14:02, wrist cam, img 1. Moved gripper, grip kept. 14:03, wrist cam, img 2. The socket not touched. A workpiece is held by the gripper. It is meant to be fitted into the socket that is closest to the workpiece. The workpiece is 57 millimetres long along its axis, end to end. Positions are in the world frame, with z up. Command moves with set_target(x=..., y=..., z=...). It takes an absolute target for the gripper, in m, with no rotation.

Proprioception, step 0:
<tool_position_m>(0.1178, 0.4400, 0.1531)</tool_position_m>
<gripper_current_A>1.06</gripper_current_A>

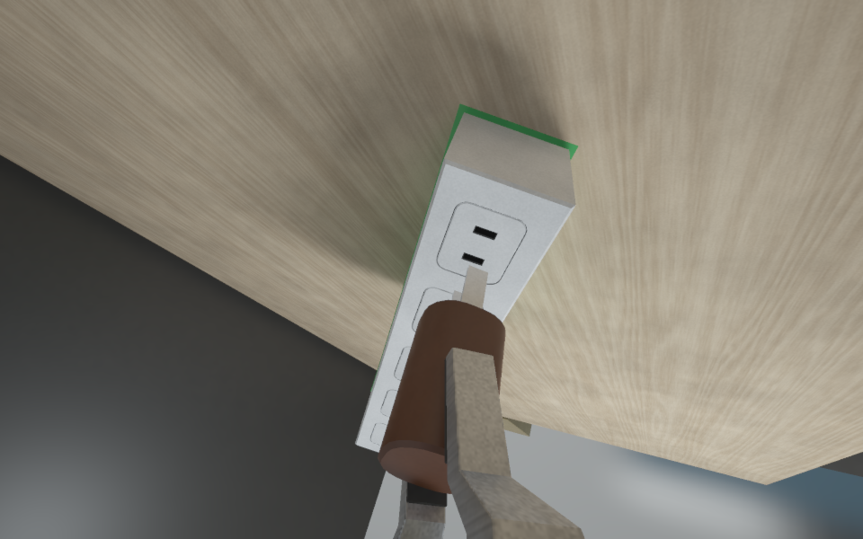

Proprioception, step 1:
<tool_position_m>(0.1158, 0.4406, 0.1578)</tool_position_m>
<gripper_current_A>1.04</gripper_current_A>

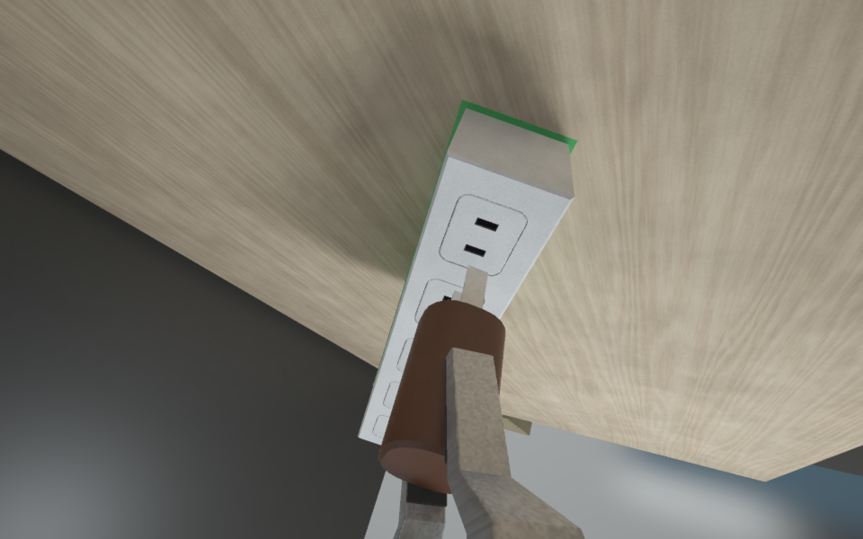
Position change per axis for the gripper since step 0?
(-0.0020, 0.0006, 0.0047)

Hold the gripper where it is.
set_target(x=0.1158, y=0.4406, z=0.1578)
